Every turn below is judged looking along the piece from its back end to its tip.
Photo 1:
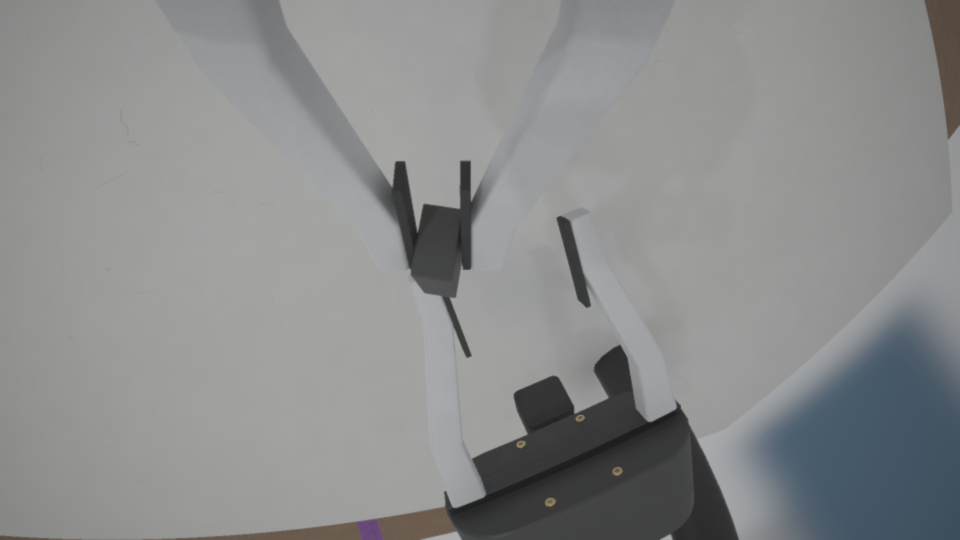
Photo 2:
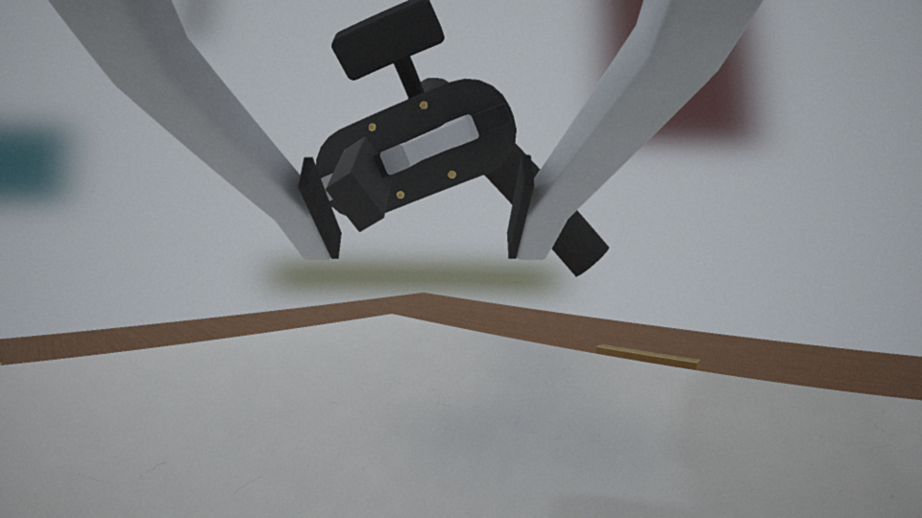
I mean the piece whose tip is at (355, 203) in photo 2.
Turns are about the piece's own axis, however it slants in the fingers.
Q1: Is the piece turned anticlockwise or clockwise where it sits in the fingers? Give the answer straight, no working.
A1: clockwise
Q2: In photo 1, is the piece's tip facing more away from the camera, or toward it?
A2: away
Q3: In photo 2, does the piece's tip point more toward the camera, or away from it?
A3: toward
